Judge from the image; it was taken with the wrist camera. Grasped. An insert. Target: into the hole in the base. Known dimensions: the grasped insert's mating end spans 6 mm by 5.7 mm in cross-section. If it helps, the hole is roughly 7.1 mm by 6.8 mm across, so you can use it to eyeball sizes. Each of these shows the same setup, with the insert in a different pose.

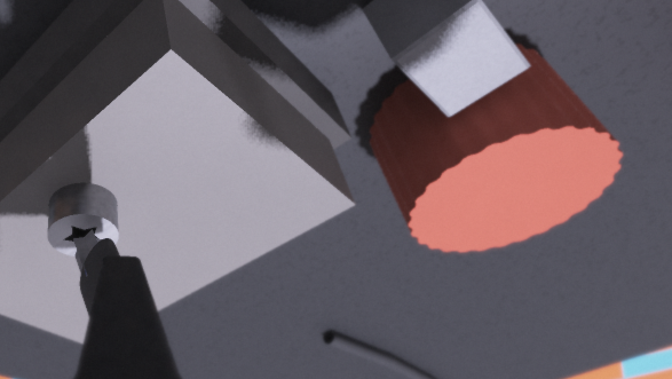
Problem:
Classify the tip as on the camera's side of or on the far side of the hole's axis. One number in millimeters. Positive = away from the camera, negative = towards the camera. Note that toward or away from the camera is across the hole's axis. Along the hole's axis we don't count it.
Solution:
-1.1
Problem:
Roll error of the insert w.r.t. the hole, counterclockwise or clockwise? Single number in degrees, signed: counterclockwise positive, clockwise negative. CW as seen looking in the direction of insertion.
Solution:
24
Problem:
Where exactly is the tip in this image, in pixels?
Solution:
(87, 243)
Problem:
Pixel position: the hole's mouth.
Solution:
(83, 236)
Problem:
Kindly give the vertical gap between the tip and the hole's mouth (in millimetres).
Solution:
2.4

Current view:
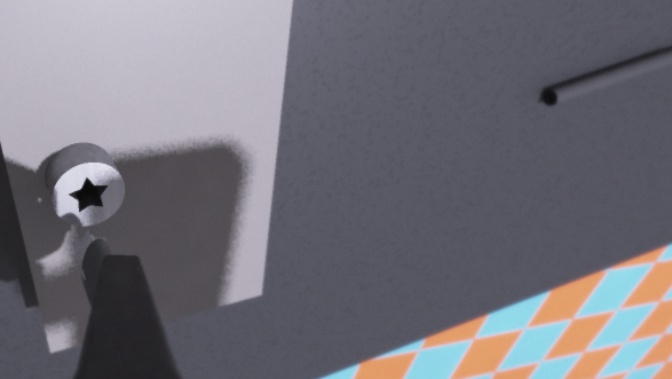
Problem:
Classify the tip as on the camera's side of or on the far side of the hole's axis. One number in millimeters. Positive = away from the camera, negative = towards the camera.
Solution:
7.6
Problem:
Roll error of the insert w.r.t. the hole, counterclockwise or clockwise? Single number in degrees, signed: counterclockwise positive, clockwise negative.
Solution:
-7
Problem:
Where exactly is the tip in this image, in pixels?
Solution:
(88, 243)
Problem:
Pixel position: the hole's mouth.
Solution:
(89, 195)
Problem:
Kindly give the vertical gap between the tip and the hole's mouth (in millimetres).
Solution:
2.7

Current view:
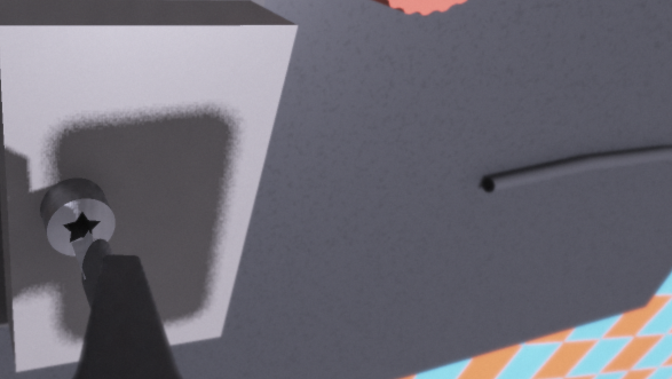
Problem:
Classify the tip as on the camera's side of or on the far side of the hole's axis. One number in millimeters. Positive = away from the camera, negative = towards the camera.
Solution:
0.1
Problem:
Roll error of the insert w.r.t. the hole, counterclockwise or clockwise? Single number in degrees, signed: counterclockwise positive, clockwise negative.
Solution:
0
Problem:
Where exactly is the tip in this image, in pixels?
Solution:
(87, 244)
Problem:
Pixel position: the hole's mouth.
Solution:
(81, 228)
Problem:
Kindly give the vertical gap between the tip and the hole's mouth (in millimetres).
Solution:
5.0

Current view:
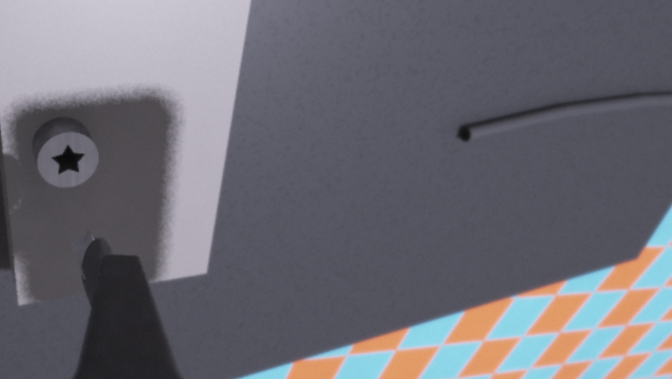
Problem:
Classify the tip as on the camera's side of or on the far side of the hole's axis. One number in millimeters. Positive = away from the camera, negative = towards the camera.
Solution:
3.3
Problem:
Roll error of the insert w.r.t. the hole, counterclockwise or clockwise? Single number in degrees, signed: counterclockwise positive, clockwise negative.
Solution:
0
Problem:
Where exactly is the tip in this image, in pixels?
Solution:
(87, 243)
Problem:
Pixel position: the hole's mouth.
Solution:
(68, 160)
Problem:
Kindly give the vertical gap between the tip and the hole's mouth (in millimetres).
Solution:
23.1
